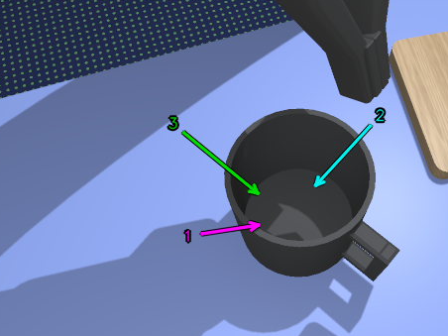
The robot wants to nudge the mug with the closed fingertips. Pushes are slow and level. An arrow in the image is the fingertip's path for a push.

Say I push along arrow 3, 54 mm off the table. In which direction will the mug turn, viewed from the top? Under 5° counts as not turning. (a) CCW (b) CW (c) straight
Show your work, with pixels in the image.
The push goes from (183, 132) to (257, 193).
In the image, it goes mostly right.
The center of mass is at (305, 208). Projected to the push's height, it's at (306, 197).
The push's line passes below the center of mass.
Pushing right, below the center of mass, turns it counterclockwise.
Answer: a
